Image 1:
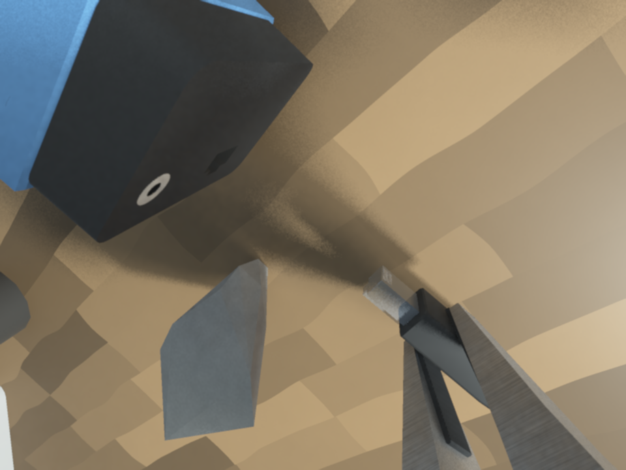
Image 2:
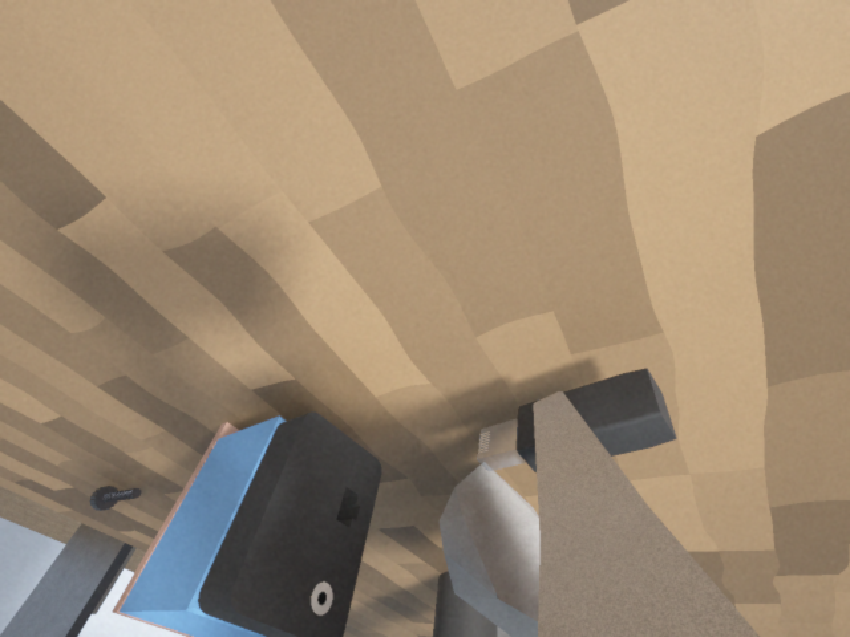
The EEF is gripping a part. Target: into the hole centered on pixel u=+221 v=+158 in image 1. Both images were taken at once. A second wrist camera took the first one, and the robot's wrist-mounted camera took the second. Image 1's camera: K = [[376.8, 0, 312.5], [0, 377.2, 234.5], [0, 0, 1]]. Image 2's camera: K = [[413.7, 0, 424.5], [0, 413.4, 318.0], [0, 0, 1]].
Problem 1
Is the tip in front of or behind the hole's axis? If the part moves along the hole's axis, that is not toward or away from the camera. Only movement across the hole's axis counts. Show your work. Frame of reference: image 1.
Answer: Image 1: tip at (374, 279), hole at (221, 158)
Image 2: tip at (484, 450), hole at (347, 506)
Let g be the gap along the axis, d the offset away from image 1's camera, and s the offset downward in image 1
s ≈ -4.6 mm
In image 1 it looks 57.2 mm out along the axis: 0.98 g + 0.22 d = 57.2
In image 2 it looks -9.2 mm across the axis (down is positive): -0.53 d + 0.85 s = -9.2
Solving: g = 56.1 mm, d = 10.0 mm
=> Behind

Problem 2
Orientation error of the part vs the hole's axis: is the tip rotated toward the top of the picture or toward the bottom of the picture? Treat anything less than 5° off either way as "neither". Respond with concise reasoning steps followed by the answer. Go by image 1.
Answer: Tip at (374, 279)
30 mm back along its center line: (446, 339)
If it were straight, that would be at (442, 342)
The difference has a component of 4.6 px toward the top of the picture
At about 3.17 px/mm, that's 4.6 / 3.17 = 1.5 mm
Its back end leans asin(1.5 / 30) = 3° that way, so its tip points toward the bottom of the picture
=> neither

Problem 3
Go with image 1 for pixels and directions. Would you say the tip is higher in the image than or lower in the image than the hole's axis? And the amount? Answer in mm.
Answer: 4.6 mm higher
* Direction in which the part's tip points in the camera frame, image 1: [-0.76, -0.64, -0.07]
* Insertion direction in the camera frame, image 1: [-0.73, -0.68, -0.08]
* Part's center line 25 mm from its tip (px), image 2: (557, 430)
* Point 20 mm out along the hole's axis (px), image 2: (389, 499)
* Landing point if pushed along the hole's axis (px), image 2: (356, 479)
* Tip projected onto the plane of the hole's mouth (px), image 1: (238, 152)

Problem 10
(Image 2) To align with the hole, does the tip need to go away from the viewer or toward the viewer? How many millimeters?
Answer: 6.3 mm toward
